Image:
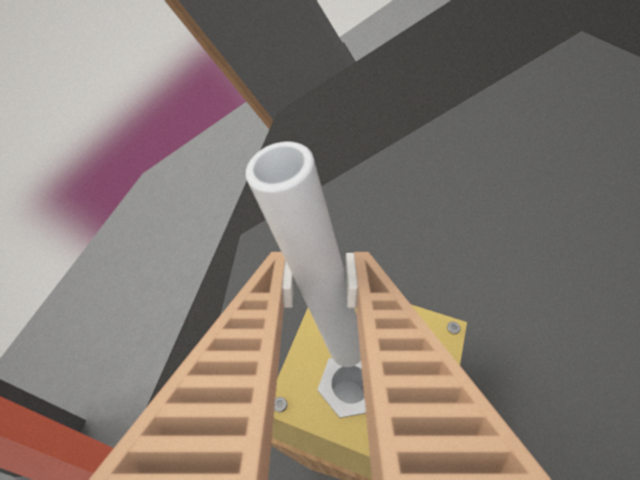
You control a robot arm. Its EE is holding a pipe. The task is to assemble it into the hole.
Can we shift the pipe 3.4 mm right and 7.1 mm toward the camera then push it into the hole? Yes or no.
No. Tilt the pipe's rear end 11 degrees right and 2 degrees away from the camera, pivoting on its tip. Then make that move, and guide it straight in.
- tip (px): x=347, y=349
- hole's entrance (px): x=350, y=383
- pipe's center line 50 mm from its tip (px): x=324, y=287
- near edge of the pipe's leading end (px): x=344, y=366
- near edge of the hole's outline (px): x=347, y=403
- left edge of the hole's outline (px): x=331, y=379
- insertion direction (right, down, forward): [0.00, 0.59, 0.80]
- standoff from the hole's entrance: 18.8 mm
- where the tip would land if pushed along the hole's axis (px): x=345, y=365
